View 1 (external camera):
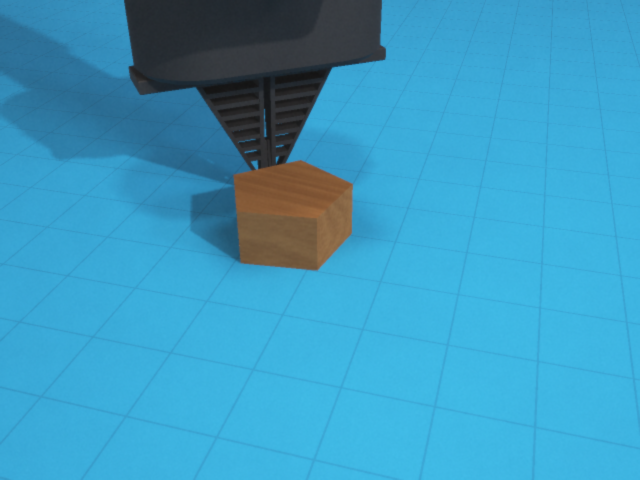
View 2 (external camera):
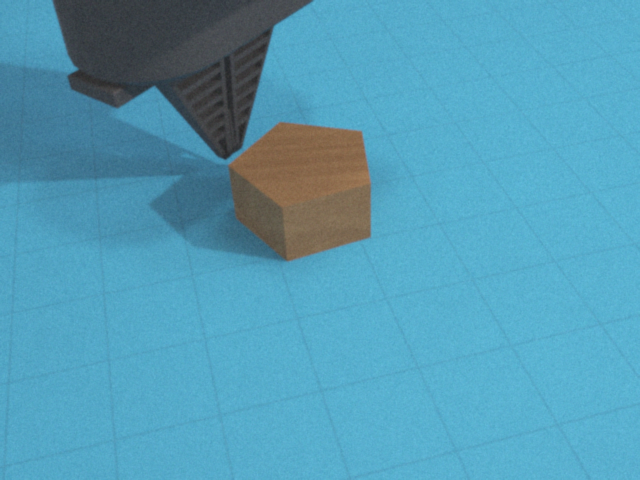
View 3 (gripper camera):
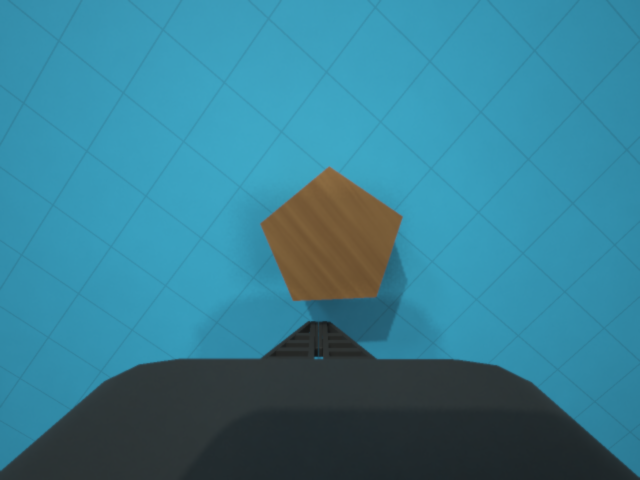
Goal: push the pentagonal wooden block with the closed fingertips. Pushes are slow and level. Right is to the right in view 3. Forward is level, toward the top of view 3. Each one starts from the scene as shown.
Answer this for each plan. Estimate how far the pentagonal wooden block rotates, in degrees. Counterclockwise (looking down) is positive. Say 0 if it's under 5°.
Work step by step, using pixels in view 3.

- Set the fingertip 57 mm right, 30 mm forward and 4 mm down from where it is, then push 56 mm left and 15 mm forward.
Center of mass: (330, 237)
Path: (438, 263) to (319, 231)
The line of the push goes through the center of mass.
That leaves almost no lever to turn it.
Answer: 0

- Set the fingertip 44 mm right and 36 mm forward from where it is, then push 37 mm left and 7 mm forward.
Center of mass: (330, 237)
Path: (415, 252) to (333, 237)
The line of the push goes through the center of mass.
That leaves almost no lever to turn it.
Answer: 0

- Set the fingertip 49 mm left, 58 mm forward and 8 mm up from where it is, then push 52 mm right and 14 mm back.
Center of mass: (330, 237)
Path: (197, 203) to (324, 237)
The line of the push goes through the center of mass.
That leaves almost no lever to turn it.
Answer: 0
